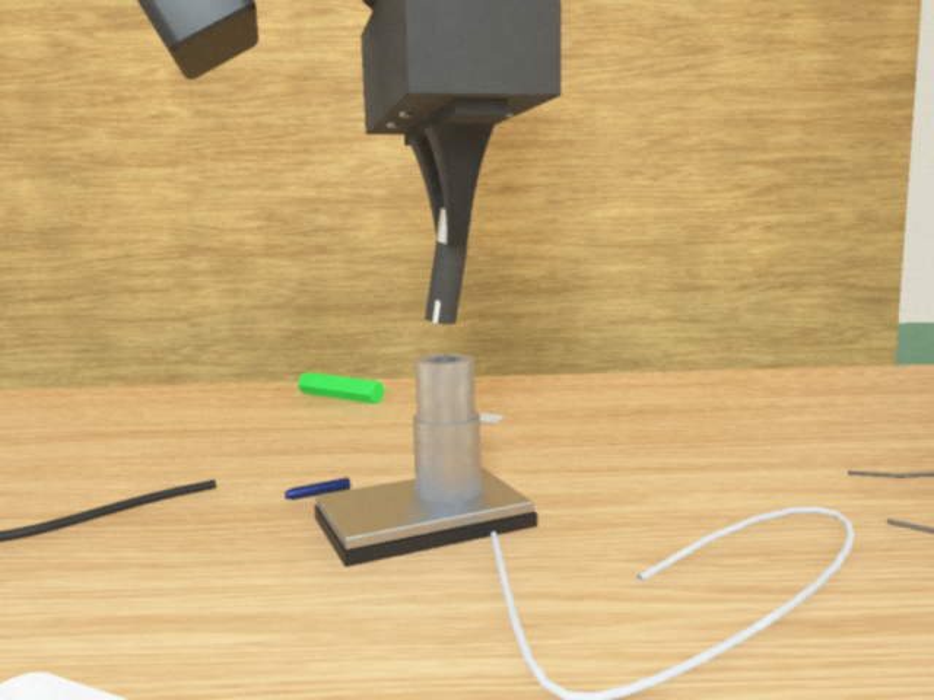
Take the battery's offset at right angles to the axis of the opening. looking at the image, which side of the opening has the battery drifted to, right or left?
left
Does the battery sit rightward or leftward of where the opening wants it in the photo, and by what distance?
Leftward, 1.2 mm
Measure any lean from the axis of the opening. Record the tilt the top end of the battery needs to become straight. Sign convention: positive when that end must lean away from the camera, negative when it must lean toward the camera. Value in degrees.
5°
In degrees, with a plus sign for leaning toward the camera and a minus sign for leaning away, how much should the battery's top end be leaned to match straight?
-5°
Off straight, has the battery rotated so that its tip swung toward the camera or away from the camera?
Away from the camera
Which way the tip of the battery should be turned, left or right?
It should be turned to the right.
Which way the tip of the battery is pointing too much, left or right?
It points too much to the left.
